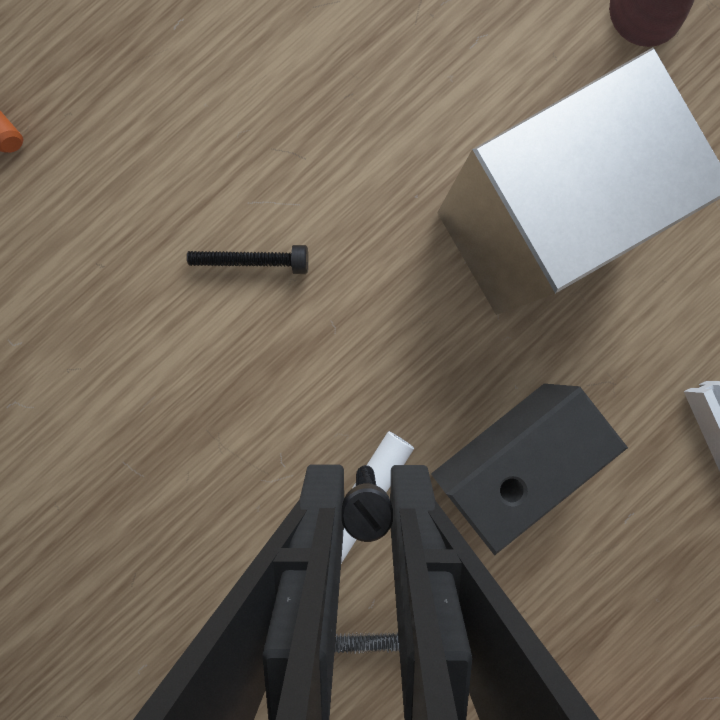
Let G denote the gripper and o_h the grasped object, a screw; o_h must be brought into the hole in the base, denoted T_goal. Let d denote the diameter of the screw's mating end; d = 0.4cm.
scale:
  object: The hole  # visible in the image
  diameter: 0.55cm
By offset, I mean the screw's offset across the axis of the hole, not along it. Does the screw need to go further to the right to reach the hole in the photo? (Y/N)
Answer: Y
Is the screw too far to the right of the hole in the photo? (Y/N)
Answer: N
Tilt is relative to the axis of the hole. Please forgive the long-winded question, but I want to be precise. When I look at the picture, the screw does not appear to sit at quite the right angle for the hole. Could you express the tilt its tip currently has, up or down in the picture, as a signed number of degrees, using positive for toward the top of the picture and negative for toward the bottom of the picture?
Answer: -2°
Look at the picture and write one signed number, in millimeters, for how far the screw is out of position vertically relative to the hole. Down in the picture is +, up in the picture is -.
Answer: -6 mm
